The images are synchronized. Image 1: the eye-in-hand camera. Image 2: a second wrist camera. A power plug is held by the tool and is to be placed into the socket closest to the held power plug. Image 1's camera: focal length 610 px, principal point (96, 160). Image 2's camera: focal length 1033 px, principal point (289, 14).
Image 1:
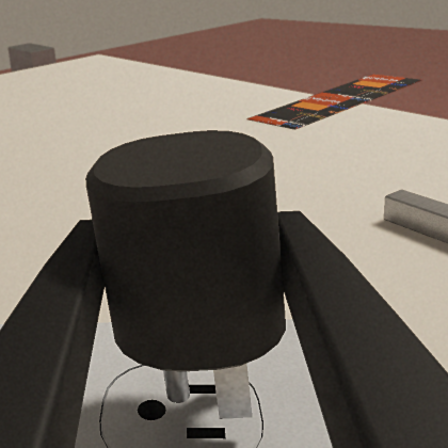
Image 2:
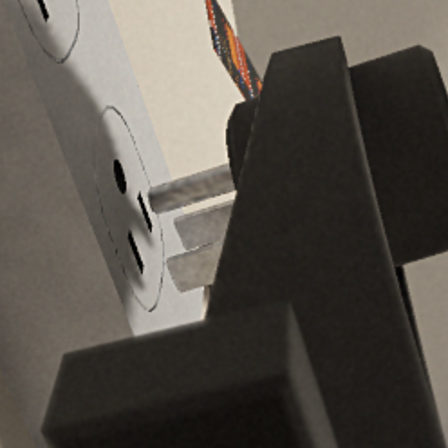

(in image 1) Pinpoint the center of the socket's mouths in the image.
(179, 409)

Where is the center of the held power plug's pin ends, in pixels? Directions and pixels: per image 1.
(207, 395)

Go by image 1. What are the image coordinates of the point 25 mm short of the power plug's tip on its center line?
(193, 290)

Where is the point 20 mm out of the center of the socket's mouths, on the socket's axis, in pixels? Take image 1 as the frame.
(174, 329)

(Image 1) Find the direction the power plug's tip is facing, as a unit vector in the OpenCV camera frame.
[0.17, 0.93, 0.33]

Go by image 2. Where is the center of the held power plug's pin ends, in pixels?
(164, 230)

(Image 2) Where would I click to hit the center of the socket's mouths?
(131, 206)

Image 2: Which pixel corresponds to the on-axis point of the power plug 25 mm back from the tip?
(302, 187)

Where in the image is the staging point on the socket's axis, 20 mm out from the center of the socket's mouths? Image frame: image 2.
(244, 177)

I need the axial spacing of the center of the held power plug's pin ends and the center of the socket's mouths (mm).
4.1

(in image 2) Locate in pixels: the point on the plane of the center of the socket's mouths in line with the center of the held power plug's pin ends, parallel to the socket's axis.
(141, 236)

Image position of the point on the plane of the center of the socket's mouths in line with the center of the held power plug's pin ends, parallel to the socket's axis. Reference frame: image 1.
(208, 411)

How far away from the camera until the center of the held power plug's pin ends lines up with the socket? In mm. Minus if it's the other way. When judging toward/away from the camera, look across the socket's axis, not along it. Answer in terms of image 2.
-2.5

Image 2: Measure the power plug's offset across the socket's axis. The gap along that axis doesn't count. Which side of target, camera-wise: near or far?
Far.

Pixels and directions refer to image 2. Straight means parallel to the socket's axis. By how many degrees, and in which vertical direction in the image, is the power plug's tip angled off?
3° down

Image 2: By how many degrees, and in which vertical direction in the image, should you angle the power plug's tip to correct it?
3° up

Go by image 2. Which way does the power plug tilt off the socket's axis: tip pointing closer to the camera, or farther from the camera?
farther
